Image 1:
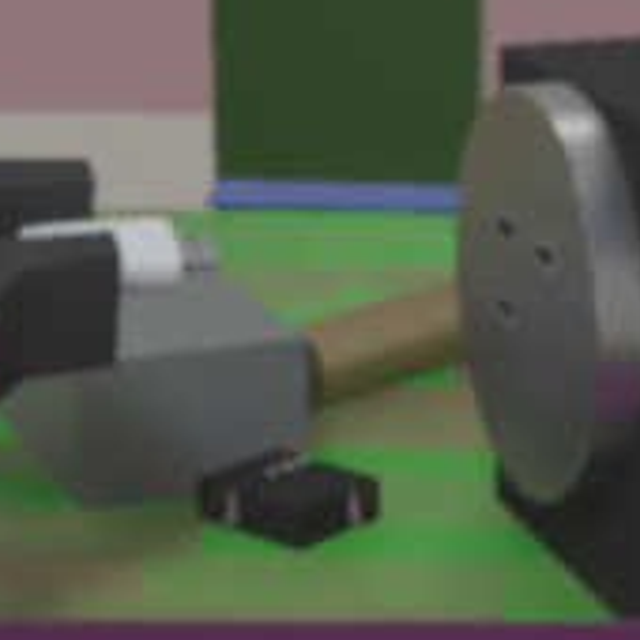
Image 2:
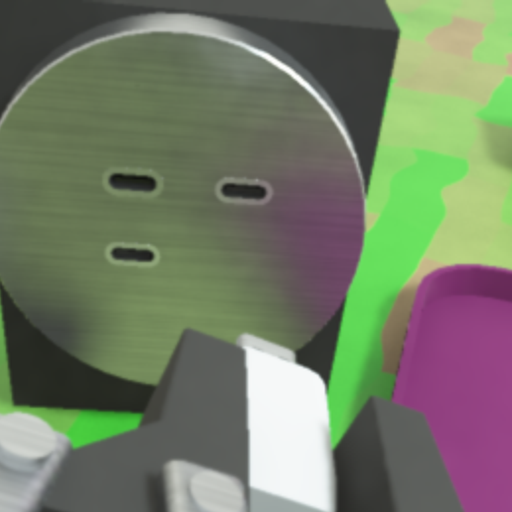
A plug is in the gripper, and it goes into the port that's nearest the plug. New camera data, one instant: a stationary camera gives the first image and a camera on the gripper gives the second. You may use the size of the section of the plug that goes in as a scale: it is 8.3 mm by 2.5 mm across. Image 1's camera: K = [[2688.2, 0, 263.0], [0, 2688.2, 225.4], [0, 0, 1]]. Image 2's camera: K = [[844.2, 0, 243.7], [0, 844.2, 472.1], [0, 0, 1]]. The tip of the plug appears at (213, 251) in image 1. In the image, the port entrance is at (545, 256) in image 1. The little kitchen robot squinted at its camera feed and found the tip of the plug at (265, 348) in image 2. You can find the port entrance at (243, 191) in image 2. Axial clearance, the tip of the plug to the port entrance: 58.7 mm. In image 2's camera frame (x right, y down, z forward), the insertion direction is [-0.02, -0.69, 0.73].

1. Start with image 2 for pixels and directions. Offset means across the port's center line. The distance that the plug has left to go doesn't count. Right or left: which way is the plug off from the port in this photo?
It's off to the right.
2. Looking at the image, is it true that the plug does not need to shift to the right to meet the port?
Yes
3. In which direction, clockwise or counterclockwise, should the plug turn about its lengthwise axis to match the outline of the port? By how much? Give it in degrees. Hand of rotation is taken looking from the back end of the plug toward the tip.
19° counterclockwise
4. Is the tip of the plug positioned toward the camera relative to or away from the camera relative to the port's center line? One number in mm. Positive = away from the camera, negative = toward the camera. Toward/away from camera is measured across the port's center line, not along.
-5.6
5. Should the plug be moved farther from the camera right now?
Yes
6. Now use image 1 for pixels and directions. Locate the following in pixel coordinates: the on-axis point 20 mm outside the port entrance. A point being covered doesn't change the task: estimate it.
(434, 265)
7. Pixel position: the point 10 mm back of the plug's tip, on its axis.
(154, 254)
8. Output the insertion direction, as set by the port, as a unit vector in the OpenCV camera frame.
[0.97, -0.07, 0.24]
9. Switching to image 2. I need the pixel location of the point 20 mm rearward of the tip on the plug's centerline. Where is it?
(269, 448)
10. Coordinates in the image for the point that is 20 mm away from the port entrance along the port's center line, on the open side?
(246, 244)
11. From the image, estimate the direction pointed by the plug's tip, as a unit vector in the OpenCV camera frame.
[0.00, -0.68, 0.74]
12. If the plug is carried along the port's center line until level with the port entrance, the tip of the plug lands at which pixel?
(253, 161)
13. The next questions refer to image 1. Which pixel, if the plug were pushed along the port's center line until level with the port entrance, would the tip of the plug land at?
(548, 224)
